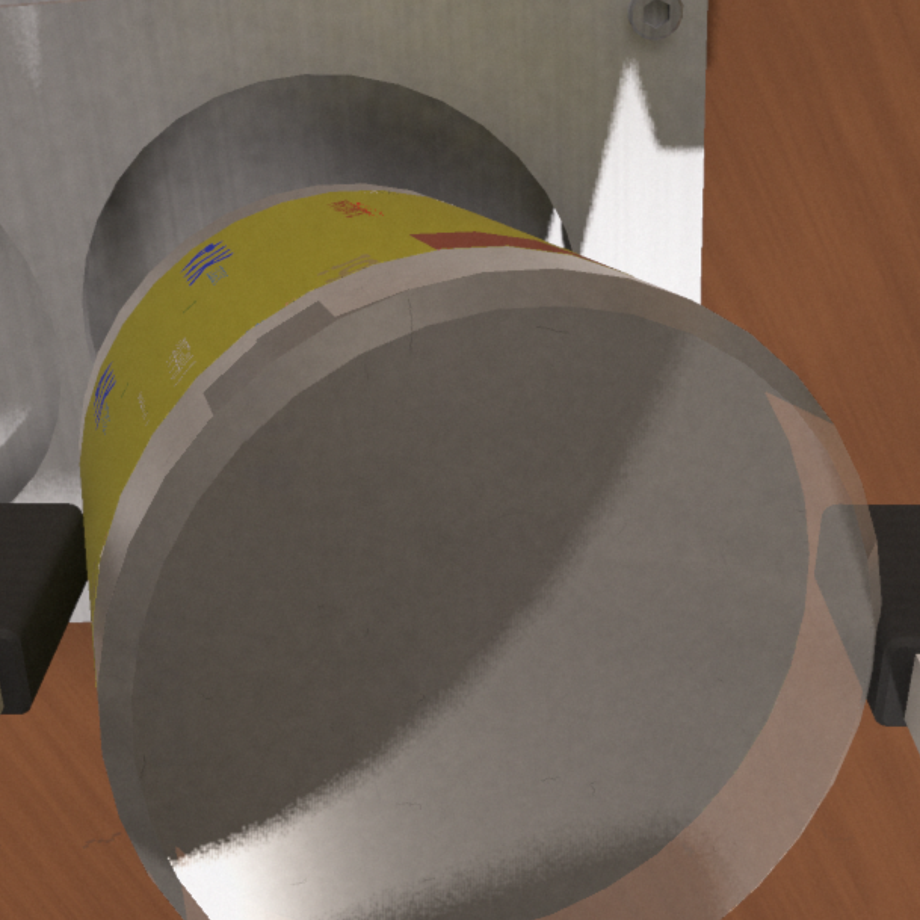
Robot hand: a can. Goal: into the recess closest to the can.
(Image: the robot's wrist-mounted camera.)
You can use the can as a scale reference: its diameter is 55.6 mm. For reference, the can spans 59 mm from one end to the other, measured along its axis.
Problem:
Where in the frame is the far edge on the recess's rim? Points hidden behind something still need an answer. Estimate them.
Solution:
(289, 535)
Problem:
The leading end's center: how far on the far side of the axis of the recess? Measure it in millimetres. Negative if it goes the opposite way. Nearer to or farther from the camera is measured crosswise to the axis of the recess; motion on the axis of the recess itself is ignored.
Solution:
4.5
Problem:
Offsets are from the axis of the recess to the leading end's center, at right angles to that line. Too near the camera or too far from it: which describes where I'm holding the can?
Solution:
Too far from it.
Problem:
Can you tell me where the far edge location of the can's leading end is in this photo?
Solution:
(309, 661)
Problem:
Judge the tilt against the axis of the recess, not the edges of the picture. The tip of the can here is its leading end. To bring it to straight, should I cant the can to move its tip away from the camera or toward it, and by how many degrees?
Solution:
Tip toward the camera, 14°
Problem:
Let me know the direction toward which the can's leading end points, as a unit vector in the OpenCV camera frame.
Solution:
[-0.22, -0.25, 0.94]
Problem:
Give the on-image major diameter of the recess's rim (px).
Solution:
501 px
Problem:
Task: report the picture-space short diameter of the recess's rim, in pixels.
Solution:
461 px
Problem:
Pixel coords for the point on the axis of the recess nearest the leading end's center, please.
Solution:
(313, 397)
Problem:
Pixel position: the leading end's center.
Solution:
(341, 441)
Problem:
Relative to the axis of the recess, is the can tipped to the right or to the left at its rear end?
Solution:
Right
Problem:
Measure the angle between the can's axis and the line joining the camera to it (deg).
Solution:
20 deg
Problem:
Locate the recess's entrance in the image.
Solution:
(329, 326)
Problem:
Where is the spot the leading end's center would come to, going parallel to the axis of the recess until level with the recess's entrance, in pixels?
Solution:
(354, 366)
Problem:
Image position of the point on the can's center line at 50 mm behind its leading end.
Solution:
(481, 630)
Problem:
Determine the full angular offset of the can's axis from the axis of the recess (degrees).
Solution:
20 deg
